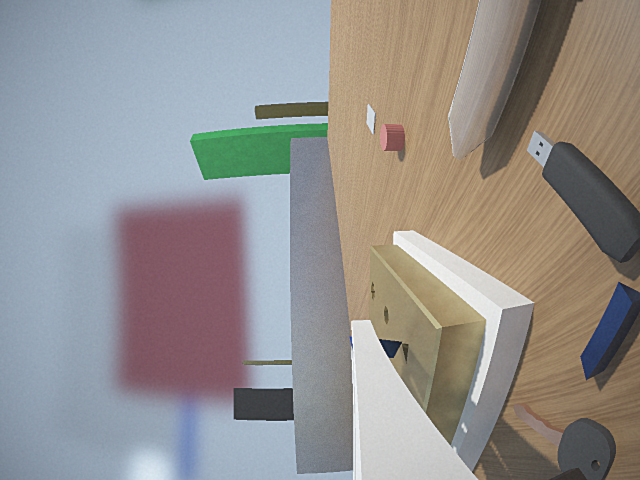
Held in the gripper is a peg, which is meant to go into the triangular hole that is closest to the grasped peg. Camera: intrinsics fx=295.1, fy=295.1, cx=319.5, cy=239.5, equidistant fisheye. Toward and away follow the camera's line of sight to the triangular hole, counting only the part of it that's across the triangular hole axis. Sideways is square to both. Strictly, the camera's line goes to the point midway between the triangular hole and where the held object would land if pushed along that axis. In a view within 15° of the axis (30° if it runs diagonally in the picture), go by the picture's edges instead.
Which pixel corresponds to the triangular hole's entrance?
(405,350)
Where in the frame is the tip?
(394,347)
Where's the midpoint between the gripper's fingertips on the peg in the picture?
(360,335)
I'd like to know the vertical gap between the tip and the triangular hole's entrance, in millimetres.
4.5 mm
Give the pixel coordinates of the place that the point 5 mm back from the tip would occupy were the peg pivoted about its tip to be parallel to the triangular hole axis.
(385,348)
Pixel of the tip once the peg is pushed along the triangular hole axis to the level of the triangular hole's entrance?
(402,346)
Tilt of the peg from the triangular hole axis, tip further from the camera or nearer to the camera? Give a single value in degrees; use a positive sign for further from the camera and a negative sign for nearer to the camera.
+33
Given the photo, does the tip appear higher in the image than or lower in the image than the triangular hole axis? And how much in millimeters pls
higher, 2.5 mm
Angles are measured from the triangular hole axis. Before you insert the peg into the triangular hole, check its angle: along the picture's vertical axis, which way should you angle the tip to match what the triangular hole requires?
Up
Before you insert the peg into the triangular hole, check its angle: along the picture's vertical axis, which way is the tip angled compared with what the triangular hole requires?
Down
